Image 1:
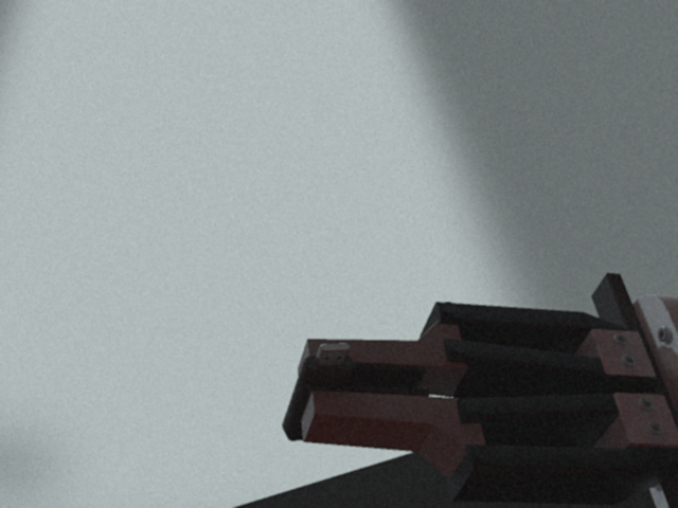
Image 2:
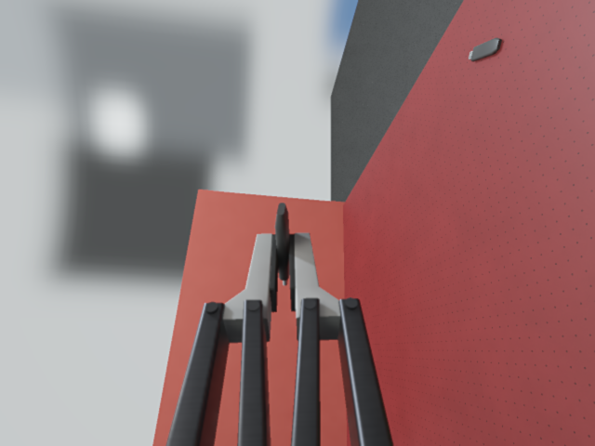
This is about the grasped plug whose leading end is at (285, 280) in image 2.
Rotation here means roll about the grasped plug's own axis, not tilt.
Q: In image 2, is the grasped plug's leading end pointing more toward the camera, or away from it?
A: away

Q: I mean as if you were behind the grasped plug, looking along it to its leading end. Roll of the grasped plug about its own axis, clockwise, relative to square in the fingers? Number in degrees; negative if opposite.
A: +6

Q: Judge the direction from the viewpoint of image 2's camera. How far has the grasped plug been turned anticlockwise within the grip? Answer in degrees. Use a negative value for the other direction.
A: -6

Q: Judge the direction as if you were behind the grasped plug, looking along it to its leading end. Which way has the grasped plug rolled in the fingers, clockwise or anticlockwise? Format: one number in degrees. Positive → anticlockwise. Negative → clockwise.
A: -6

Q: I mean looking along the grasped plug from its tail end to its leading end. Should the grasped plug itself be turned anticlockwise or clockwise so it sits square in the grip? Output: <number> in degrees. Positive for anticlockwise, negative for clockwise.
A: +6
